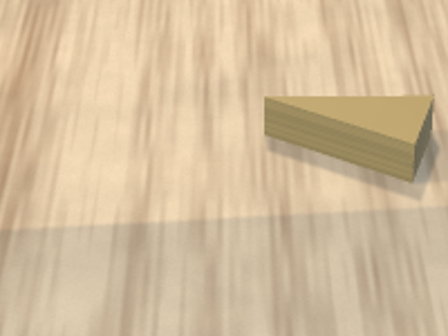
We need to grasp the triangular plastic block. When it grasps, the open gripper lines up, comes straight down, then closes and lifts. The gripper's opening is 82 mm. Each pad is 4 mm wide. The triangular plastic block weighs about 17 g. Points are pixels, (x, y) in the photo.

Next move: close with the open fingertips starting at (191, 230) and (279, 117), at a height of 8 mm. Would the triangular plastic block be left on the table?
Yes
